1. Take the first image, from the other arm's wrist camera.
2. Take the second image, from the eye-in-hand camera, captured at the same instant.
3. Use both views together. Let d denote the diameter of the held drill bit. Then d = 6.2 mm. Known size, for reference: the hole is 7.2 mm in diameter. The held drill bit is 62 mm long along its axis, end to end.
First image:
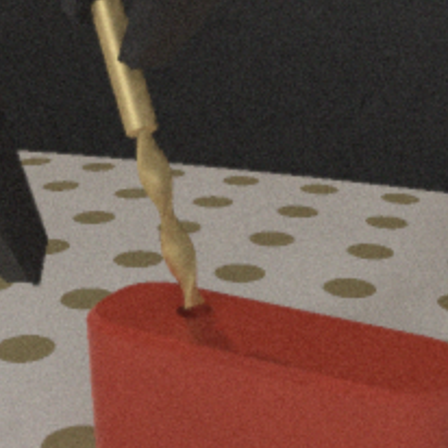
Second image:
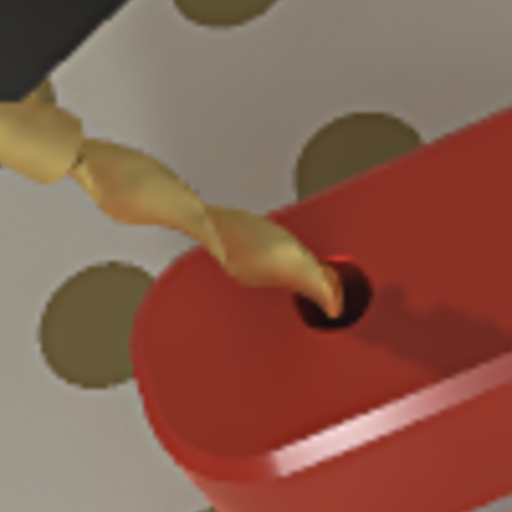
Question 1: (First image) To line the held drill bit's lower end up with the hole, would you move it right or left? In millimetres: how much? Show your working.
Bottom at (194, 305), hole at (196, 310)
Gap along the axis ≈ 1.2 mm
Pushed straight in, it lands at (194, 310)
Its miss has a component of 1.1 px left
Scale that way ≈ 5.28 px/mm
Offset = 1.1 / 5.28 = 0.2 mm
So: 0.2 mm right

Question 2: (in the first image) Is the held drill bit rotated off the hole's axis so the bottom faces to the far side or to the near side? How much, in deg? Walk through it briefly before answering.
If it were straight, the held drill bit would be seen about 66° from end-on
It's seen about 88° from end-on
Its top leans 88 - 66 = 22° to the far side, so its bottom points to the near side
So: 22 degrees to the near side

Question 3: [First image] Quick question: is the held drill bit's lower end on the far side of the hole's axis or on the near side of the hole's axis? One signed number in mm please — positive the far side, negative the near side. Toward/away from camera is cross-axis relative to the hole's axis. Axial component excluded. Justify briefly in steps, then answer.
The first image: bottom at (194, 305), hole at (196, 310)
The second image: bottom at (329, 291), hole at (332, 294)
Let g be the gap along the axis, d the offset away from the first image's camera, and s the offset to the right in the first image
s ≈ -0.2 mm
In the first image it looks 1.0 mm out along the axis: 0.91 g + 0.41 d = 1.0
In the second image it looks 0.4 mm out along the axis: 0.46 g + 0.81 d + 0.38 s = 0.4
Solving: g = 1.1 mm, d = 0.0 mm
So: 0.0

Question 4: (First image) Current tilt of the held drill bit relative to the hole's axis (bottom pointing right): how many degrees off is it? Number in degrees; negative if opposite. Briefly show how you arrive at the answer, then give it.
Bottom at (194, 305)
50 mm back along its center line: (120, 56)
If it were straight, that would be at (195, 36)
The difference has a component of 79.2 px left
At about 5.49 px/mm, that's 79.2 / 5.49 = 14.4 mm
Its top leans asin(14.4 / 50) = 17° that way, so its bottom points right
So: +17
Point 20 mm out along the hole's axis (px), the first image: (195, 209)
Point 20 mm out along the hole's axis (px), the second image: (283, 196)
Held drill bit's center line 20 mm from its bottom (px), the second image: (182, 214)
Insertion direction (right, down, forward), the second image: [0.42, 0.50, 0.76]
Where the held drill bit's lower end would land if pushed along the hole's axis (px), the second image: (332, 296)
